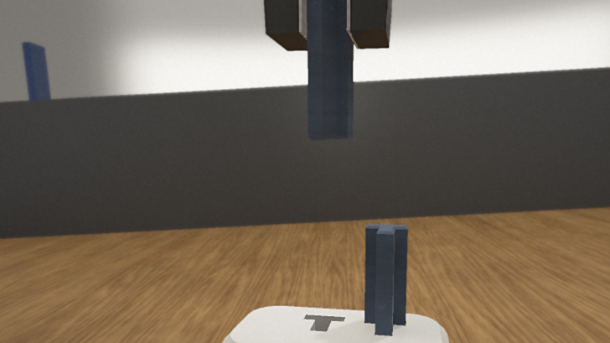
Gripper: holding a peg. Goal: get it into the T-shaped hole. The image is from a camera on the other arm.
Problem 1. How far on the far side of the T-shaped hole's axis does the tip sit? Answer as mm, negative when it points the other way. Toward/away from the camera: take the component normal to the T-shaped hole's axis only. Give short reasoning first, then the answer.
Tip at (325, 139), T-shaped hole at (322, 323)
Gap along the axis ≈ 42.4 mm
Pushed straight in, it lands at (325, 315)
Its miss has a component of 7.2 px farther from the camera
Scale that way ≈ 1.53 px/mm
Offset = 7.2 / 1.53 = 4.7 mm
Answer: +4.7
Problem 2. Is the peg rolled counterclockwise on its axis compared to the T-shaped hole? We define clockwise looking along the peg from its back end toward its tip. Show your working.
Across its tip, its midline runs from (310, 138) to (341, 139)
Matched to the T-shaped hole, that would run from (307, 139) to (343, 139)
So it's rolled about 20° clockwise
Answer: No
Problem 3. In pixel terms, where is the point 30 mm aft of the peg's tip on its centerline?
(325, 1)
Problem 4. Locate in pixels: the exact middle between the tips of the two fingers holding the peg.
(331, 41)
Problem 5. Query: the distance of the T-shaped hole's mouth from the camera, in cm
11.3 cm
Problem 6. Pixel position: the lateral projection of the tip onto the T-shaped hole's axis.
(322, 138)
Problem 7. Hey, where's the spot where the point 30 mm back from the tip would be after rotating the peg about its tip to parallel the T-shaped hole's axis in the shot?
(326, 3)
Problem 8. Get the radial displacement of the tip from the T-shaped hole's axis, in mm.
4.8 mm
